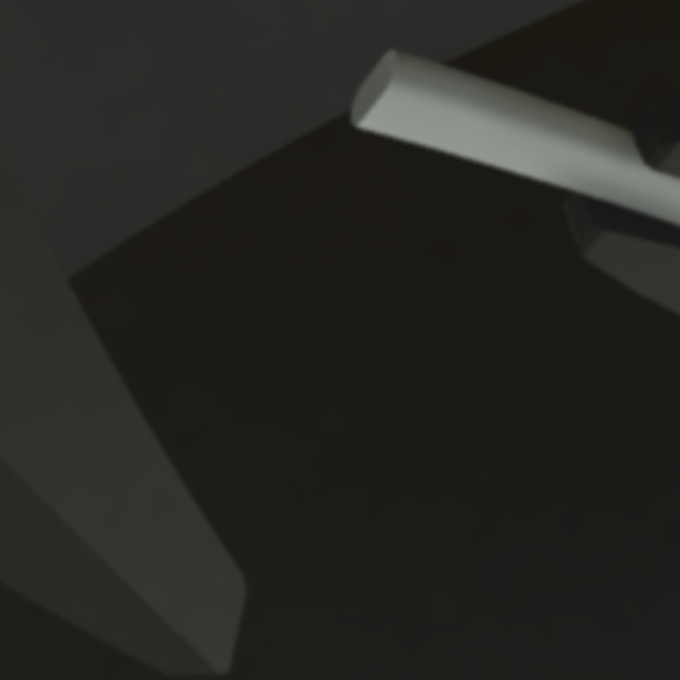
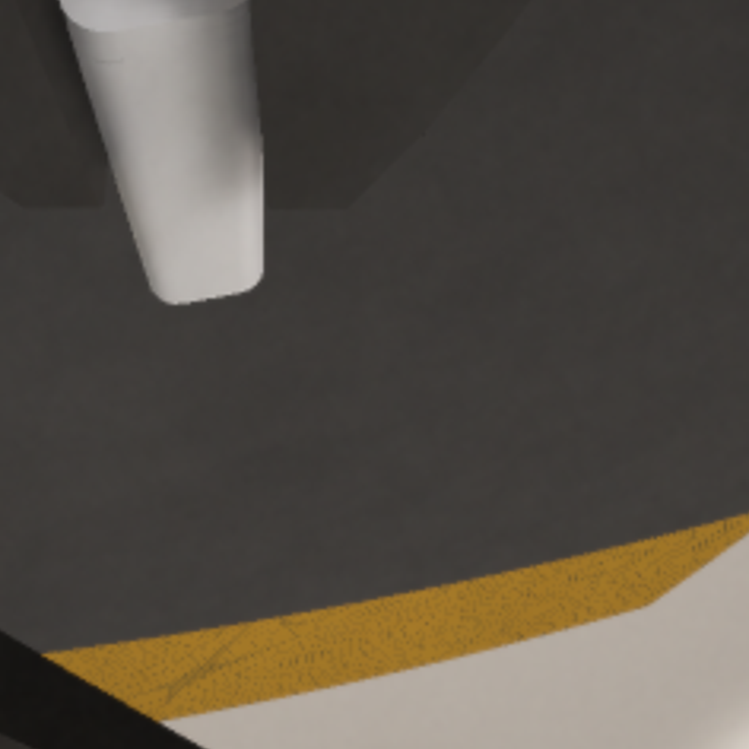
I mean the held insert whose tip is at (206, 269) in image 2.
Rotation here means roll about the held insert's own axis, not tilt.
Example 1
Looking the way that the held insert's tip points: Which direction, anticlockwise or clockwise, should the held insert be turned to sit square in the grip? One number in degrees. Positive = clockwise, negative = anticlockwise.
12
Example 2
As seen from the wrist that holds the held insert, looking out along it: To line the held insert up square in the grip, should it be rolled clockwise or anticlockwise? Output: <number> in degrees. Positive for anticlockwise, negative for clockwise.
-12
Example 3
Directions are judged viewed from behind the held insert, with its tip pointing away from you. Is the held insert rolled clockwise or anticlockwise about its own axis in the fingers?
anticlockwise
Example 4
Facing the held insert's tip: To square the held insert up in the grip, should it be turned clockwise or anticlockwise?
anticlockwise
